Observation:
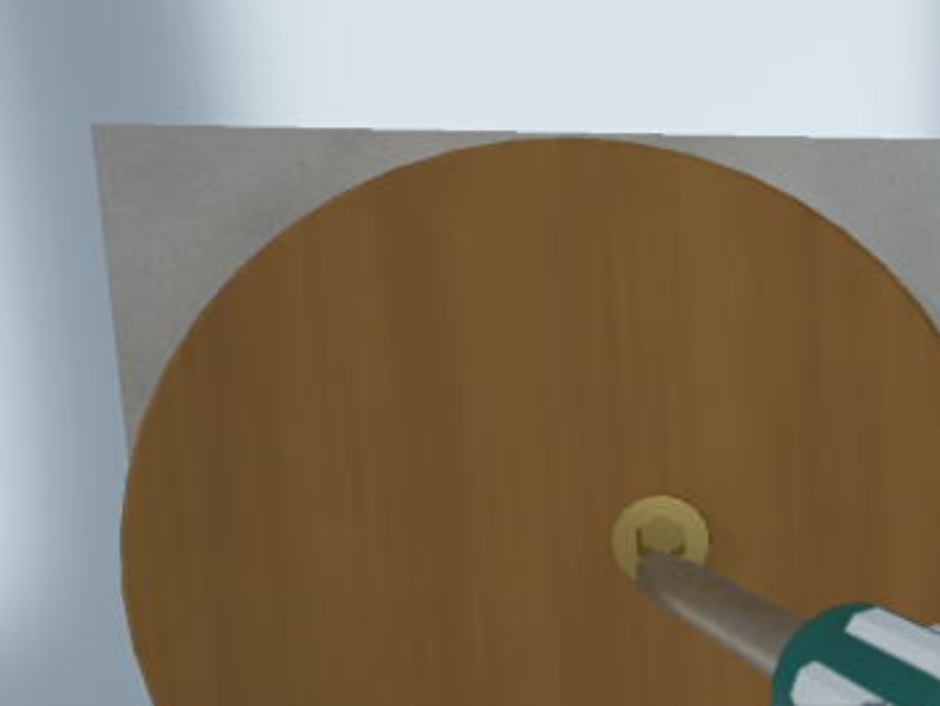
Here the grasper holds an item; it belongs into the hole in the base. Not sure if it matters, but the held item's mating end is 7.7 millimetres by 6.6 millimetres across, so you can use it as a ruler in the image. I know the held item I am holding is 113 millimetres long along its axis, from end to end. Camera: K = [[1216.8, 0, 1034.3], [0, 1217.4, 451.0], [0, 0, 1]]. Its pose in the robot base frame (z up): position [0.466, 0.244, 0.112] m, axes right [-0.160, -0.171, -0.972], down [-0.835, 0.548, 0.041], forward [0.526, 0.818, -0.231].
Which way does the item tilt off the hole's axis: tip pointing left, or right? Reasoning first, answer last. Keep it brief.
Tip at [658, 572]
50 mm back along its center line: [790, 650]
If it were straight, that would be at [628, 678]
The difference has a component of 161.8 px right
At about 9.29 px/mm, that's 161.8 / 9.29 = 17.4 mm
Its tail end leans asin(17.4 / 50) = 20° that way, so its tip points left
Final answer: left
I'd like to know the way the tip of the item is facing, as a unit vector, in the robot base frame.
[0.60, 0.72, 0.35]
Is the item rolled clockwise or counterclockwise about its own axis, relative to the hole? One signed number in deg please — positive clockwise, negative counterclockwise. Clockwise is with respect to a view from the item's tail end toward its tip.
0
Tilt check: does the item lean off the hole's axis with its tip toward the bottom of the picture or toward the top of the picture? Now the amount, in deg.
1° down
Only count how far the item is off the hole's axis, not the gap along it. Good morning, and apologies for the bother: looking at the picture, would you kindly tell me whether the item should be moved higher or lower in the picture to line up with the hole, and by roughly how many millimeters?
Higher, by 3.0 mm
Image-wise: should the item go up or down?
Up
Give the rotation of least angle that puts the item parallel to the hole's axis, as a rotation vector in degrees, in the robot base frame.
[-15, 13, -1]
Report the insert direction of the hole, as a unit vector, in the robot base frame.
[0.66, 0.76, 0.00]
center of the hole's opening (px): [660, 541]
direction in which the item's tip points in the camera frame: [-0.56, -0.10, 0.82]
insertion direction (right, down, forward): [-0.23, -0.13, 0.96]
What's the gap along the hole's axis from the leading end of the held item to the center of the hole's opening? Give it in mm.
Unclear from nearly end-on: roughly 0 to 19 mm. A side view would help.
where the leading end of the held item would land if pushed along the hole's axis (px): [661, 560]
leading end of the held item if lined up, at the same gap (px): [657, 553]
